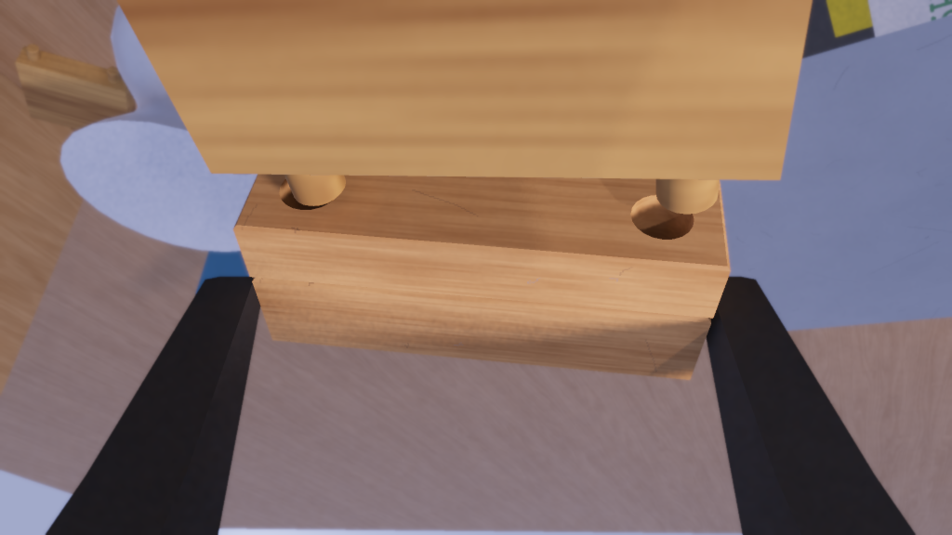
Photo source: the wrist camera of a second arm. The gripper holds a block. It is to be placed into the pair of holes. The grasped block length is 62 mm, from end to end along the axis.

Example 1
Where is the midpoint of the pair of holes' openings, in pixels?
[482, 202]
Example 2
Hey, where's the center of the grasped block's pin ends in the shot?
[493, 193]
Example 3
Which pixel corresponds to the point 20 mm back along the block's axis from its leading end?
[465, 47]
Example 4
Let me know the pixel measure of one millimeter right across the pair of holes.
8.0
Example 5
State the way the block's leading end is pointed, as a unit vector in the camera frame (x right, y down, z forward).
[0.15, 0.65, 0.74]
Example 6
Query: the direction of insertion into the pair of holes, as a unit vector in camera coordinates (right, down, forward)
[0.00, 0.64, 0.76]
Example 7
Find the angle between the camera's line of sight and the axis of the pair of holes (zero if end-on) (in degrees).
46°
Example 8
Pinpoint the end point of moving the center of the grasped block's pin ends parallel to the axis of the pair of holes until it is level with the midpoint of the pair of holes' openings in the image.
[493, 217]
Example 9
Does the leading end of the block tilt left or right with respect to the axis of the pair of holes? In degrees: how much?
Right, 9°
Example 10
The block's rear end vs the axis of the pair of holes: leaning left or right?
Left
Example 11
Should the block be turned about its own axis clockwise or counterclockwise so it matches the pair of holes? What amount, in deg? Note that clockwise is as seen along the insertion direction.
Counterclockwise, 4°
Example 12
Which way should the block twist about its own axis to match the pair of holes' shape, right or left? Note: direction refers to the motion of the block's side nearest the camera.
Right
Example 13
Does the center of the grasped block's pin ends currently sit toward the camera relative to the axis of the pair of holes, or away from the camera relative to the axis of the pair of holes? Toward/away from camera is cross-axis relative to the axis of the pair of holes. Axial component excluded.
Toward
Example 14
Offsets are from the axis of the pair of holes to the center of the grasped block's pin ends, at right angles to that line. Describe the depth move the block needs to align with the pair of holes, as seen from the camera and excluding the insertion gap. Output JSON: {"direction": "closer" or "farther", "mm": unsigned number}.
{"direction": "farther", "mm": 2.7}
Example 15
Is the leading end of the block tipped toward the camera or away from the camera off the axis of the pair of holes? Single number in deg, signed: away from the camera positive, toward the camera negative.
-1
